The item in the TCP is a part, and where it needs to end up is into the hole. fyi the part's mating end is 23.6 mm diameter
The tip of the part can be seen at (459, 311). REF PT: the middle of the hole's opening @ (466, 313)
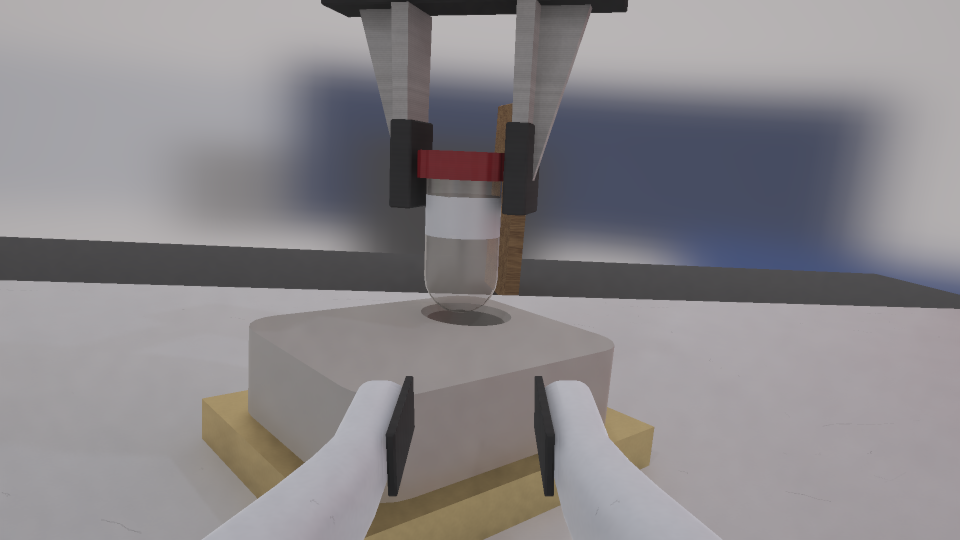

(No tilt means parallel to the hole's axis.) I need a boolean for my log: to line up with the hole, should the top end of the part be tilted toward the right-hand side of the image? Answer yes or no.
yes

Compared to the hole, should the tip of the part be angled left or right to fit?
Left.
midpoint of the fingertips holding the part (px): (464, 209)
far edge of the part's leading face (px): (459, 309)
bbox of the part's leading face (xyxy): [452, 309, 466, 312]
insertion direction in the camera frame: [-0.08, 0.98, 0.19]
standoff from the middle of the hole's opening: 0.5 mm
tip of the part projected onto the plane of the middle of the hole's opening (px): (459, 312)
